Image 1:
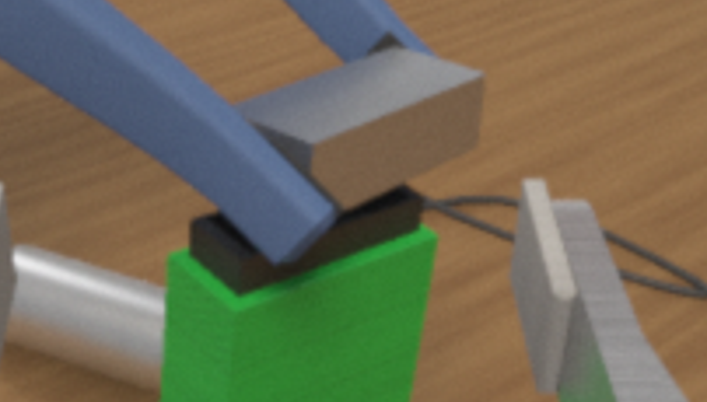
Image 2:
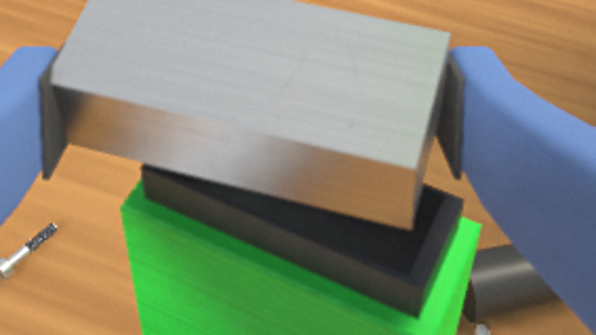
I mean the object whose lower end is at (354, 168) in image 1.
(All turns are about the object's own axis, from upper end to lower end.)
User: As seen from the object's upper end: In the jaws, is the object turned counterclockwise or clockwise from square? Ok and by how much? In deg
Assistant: Clockwise, 17.4 deg

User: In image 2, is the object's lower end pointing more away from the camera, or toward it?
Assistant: Away

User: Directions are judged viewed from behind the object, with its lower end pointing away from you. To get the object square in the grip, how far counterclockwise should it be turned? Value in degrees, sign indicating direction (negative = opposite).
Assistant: +17.4

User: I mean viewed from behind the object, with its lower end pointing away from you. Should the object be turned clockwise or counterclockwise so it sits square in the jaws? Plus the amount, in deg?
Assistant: Counterclockwise, 17.4 deg

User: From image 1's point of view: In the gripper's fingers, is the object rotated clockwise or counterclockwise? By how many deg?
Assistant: Clockwise, 17.4 deg
